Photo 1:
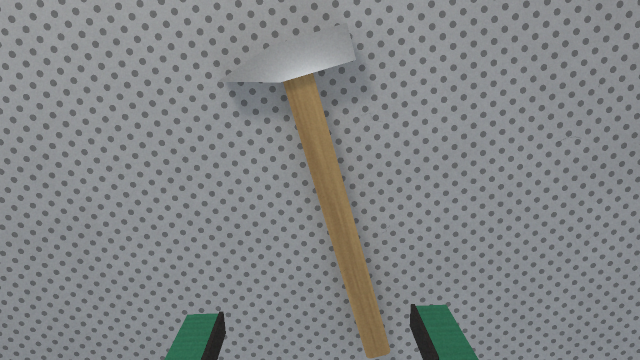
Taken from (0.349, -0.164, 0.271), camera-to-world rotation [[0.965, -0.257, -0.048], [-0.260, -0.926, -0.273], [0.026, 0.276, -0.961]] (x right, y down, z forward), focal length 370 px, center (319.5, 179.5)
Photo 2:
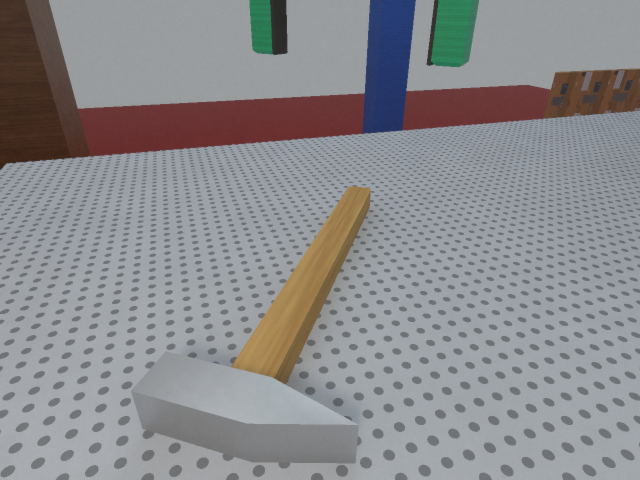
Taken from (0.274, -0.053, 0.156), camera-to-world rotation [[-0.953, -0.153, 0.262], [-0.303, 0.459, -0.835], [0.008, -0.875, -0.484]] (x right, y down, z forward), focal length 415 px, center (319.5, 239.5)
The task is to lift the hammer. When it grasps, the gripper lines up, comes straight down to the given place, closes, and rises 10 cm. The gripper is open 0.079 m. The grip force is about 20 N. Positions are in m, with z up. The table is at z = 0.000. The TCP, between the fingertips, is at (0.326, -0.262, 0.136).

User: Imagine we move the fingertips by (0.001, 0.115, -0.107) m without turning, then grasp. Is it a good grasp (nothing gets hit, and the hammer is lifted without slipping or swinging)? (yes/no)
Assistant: no

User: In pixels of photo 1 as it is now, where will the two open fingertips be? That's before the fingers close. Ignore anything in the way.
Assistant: (203, 56) and (330, 53)

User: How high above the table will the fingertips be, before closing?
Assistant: 0.029 m

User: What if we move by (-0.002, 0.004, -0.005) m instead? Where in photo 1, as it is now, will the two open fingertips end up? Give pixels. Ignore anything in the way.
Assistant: (219, 308) and (400, 301)

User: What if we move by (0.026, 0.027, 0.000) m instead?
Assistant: (265, 252) and (460, 245)
